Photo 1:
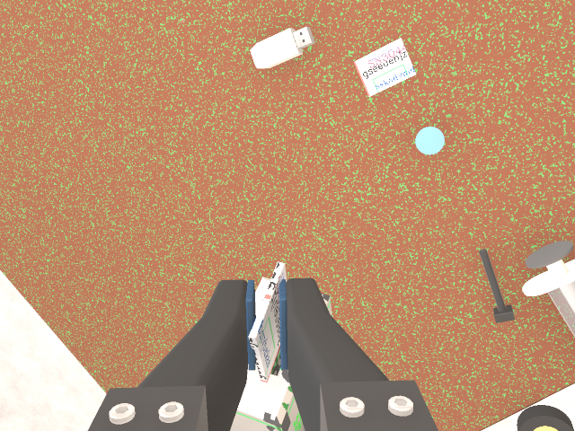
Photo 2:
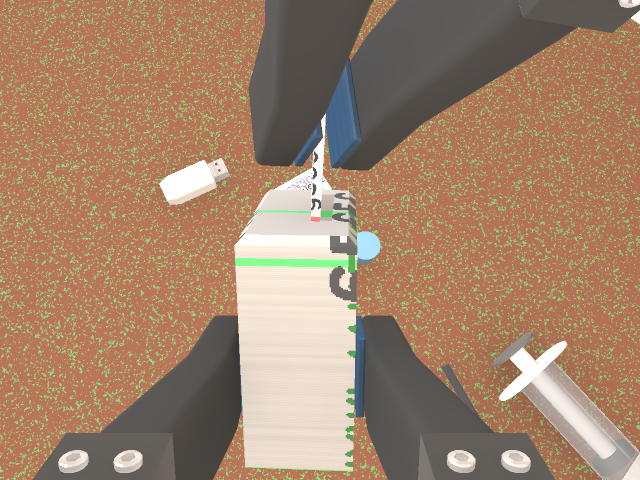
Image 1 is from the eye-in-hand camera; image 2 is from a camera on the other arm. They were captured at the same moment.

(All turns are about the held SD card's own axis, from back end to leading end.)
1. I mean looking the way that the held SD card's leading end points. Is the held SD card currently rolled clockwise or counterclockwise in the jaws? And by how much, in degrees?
20° clockwise
